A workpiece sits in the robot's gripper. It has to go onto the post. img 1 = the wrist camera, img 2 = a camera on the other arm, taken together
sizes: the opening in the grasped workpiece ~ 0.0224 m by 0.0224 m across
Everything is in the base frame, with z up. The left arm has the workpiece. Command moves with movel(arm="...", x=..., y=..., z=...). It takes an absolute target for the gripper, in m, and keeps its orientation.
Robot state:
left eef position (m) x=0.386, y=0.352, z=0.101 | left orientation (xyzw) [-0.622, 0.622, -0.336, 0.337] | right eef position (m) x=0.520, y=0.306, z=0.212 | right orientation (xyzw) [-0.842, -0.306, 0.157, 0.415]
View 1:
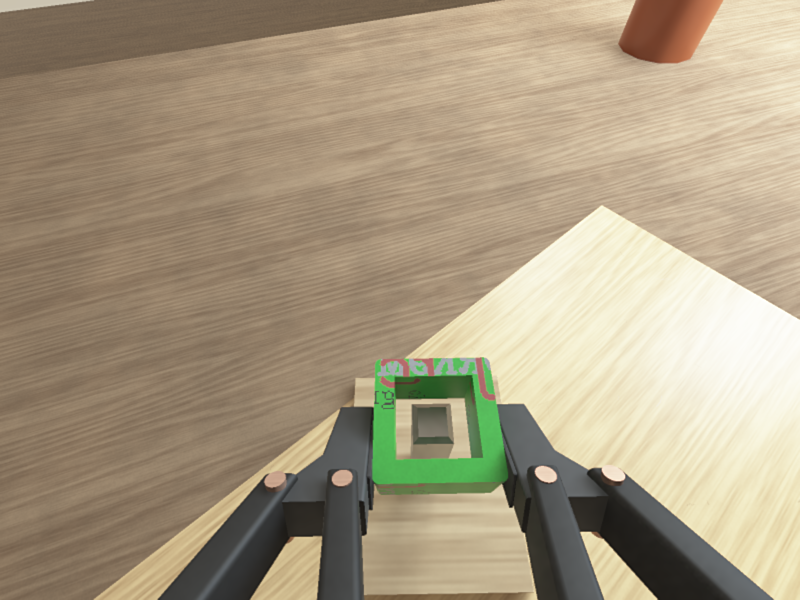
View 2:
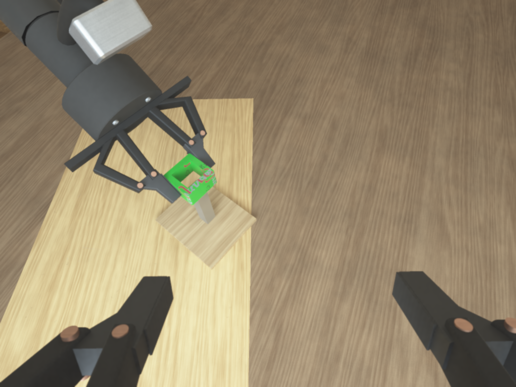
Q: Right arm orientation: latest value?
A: [-0.842, -0.306, 0.157, 0.415]
